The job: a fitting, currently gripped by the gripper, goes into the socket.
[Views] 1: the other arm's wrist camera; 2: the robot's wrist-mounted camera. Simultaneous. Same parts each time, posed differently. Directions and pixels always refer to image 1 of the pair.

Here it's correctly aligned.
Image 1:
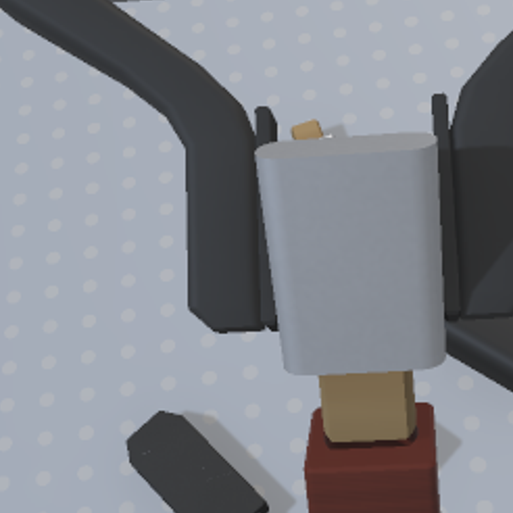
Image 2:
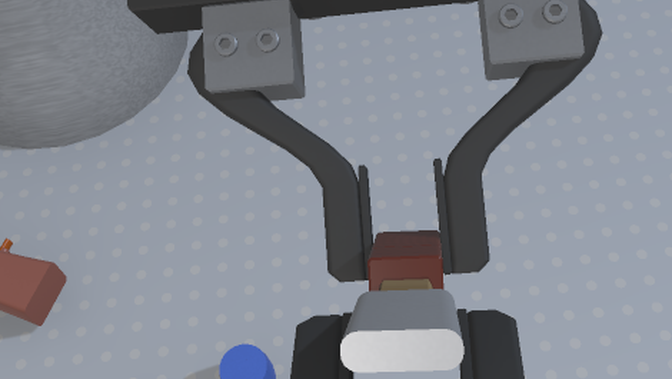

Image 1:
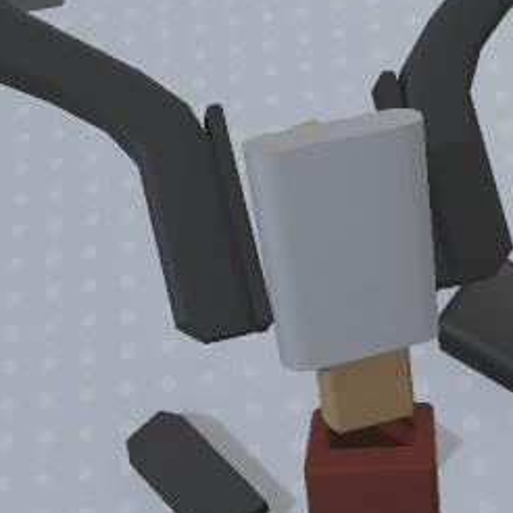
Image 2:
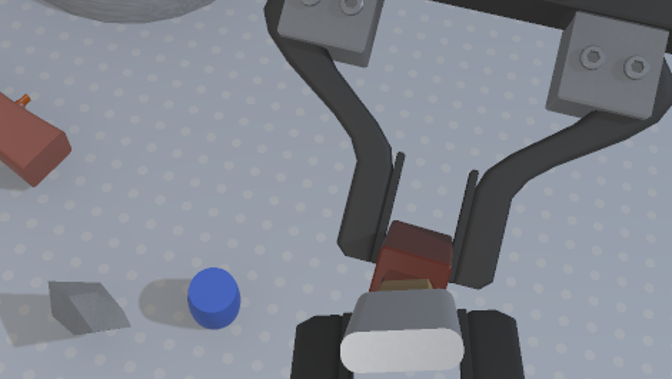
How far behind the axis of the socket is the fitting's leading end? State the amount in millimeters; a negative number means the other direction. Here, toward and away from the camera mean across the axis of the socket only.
0

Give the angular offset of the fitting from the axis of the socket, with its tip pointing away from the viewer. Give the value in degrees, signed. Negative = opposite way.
1.7
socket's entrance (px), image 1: (370, 433)
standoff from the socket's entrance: 2 mm

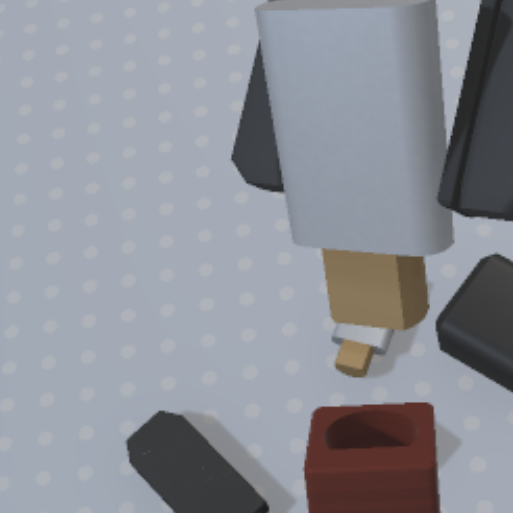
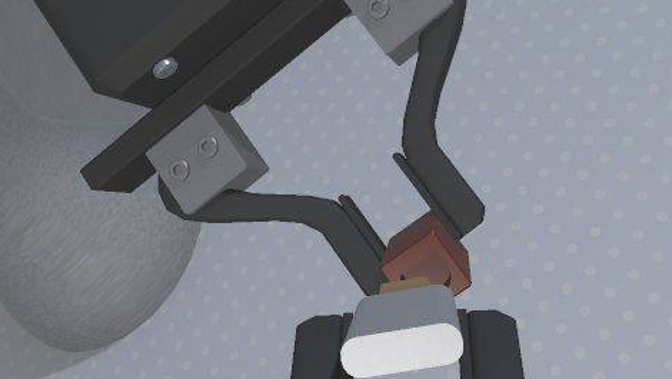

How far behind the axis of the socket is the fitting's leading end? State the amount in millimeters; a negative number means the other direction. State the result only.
-2

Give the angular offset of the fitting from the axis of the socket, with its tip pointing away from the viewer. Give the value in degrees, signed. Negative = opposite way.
-0.1
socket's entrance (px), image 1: (370, 433)
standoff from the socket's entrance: 14 mm

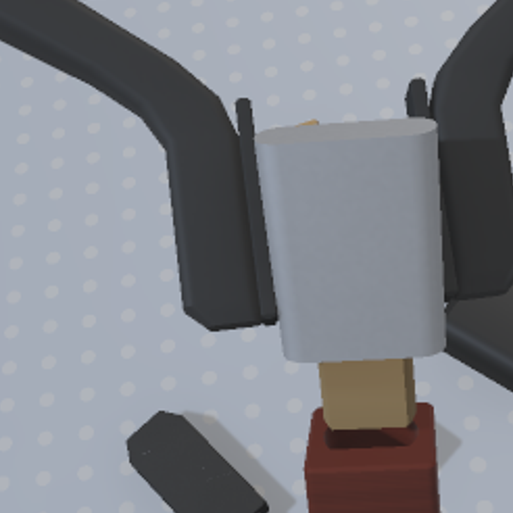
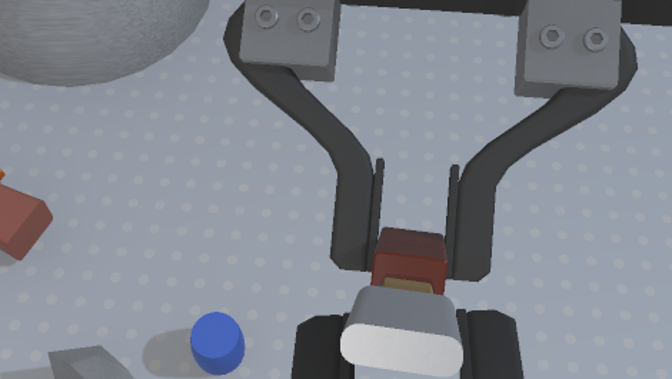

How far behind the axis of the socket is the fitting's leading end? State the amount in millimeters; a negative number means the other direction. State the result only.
0

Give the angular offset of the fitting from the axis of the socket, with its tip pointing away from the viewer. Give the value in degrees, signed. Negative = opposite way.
0.2
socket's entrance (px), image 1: (370, 433)
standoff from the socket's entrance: 2 mm
